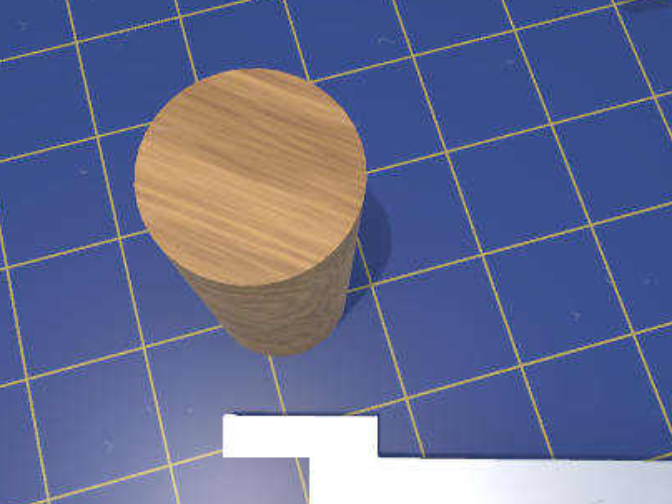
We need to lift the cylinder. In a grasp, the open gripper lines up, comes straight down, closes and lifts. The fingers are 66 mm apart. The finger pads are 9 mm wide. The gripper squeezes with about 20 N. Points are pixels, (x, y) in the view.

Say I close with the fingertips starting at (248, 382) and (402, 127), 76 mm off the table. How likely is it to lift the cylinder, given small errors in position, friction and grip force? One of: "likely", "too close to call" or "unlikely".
too close to call
